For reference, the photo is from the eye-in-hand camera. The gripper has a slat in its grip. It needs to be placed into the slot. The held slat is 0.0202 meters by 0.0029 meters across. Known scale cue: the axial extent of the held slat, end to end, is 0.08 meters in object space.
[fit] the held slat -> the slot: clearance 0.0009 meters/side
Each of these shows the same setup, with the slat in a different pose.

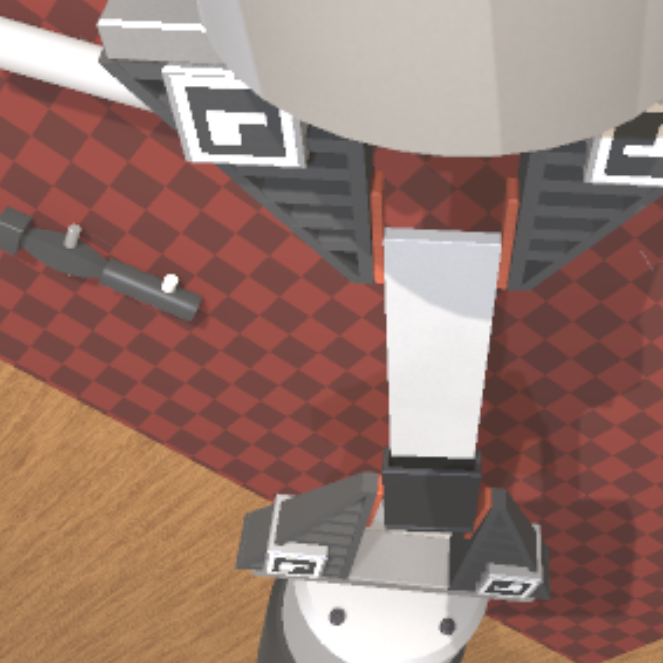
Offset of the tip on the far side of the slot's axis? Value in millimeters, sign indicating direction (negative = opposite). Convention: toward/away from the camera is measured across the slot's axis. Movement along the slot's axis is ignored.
0
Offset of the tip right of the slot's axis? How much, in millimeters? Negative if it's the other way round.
0
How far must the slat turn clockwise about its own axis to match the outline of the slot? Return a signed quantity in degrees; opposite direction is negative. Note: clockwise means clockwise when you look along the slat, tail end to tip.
0
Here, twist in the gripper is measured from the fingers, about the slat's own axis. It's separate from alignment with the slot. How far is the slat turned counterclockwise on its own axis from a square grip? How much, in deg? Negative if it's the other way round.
0

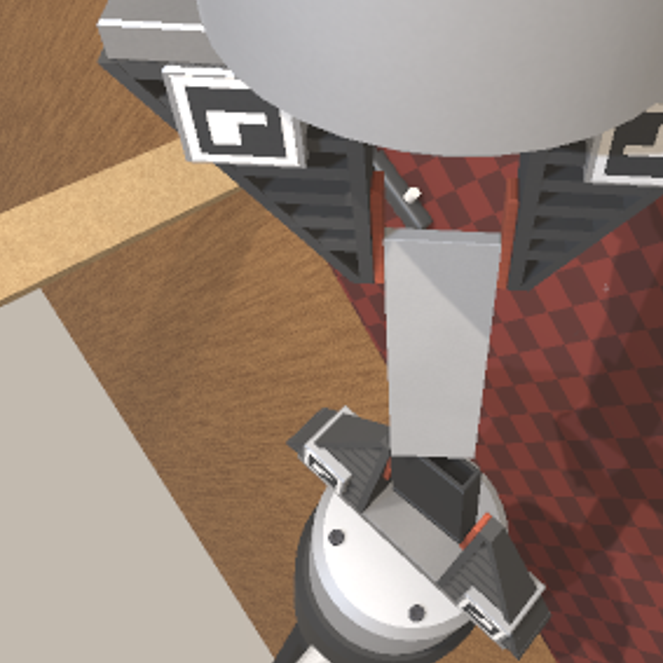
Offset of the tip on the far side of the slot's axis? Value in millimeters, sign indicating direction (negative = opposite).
0
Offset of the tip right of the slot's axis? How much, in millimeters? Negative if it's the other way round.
0
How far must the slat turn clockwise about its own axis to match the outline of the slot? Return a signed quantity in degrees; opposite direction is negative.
38
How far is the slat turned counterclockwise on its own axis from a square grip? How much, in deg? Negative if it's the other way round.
0
